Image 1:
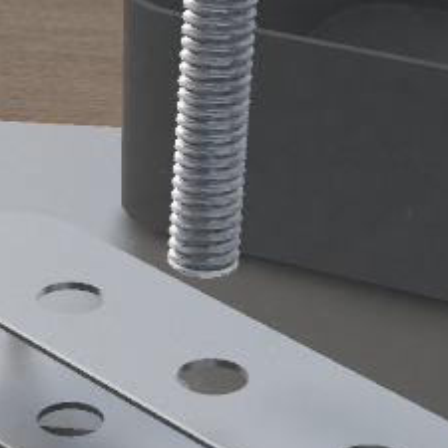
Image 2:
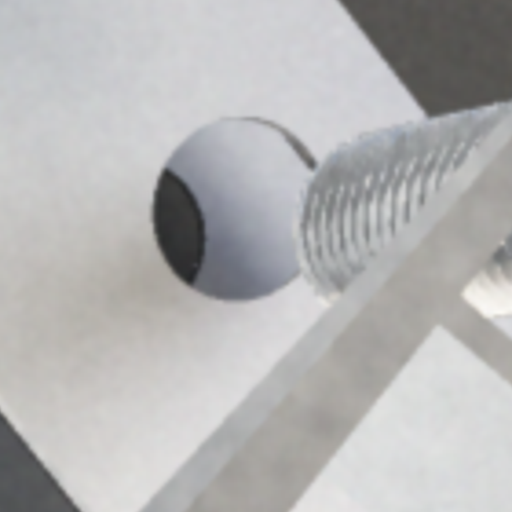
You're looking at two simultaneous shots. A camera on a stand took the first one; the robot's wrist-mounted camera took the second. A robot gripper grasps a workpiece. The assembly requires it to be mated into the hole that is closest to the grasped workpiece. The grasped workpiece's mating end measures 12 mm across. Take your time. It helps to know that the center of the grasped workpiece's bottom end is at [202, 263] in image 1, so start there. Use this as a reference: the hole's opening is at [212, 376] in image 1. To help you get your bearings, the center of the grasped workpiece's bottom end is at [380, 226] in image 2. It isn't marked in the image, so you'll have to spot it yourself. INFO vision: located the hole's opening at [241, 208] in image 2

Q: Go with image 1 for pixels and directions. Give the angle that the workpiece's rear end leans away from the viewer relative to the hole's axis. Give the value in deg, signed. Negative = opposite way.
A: 3
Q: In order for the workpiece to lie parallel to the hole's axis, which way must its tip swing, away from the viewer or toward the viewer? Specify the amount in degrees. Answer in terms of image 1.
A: Away, 3°
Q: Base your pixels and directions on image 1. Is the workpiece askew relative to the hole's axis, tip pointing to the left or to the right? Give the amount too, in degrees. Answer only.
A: Left, 2°
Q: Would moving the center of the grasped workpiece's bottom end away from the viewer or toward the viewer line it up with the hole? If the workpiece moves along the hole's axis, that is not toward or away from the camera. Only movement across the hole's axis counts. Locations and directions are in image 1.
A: Toward
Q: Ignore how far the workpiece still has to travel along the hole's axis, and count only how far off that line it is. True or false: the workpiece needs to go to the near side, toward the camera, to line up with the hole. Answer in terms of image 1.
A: True
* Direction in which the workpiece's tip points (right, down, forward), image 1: [-0.06, 0.91, 0.42]
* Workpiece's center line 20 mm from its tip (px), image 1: [210, 151]
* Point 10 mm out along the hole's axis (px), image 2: [294, 192]
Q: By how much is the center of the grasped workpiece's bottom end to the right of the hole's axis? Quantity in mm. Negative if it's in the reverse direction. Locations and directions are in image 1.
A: -2.2
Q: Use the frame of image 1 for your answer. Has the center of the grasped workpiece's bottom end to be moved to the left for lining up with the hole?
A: No
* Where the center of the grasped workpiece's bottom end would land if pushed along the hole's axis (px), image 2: [268, 253]
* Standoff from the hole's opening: 19.7 mm
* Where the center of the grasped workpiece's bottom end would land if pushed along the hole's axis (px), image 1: [199, 367]
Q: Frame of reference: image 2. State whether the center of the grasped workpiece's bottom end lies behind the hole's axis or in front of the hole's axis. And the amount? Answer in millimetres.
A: Behind, 1.2 mm
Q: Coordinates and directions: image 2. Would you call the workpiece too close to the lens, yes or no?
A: No
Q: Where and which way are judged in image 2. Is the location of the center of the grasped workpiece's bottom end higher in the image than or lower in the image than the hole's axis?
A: Lower
